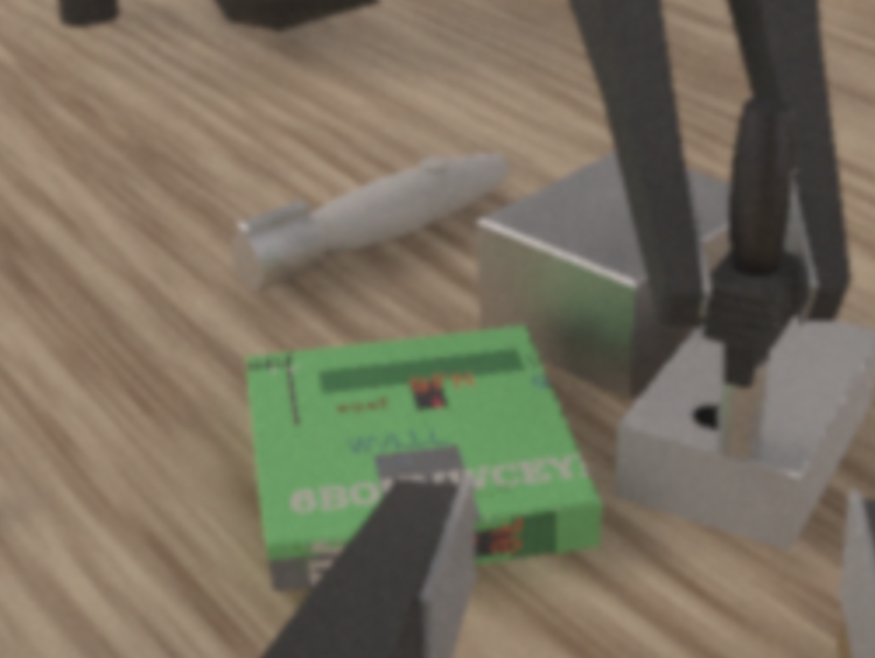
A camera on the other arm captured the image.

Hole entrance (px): (714, 416)
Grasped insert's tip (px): (739, 446)
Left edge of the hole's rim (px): (692, 414)
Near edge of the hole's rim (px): (712, 429)
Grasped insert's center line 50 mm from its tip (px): (761, 178)
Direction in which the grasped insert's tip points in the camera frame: [-0.04, 0.89, 0.46]
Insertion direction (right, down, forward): [-0.05, 0.87, 0.49]
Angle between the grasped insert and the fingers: 63 deg
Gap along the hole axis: 1 mm
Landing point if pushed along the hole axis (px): (738, 451)
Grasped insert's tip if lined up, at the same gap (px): (714, 411)
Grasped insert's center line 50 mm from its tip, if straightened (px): (765, 183)

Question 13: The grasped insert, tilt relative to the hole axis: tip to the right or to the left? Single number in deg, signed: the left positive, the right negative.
-1

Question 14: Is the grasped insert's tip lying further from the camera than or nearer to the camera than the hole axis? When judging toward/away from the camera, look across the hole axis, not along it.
Nearer

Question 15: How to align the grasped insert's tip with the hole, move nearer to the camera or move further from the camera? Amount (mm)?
Further, 10 mm

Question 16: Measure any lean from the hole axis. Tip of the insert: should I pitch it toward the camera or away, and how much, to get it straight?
Away, 2°
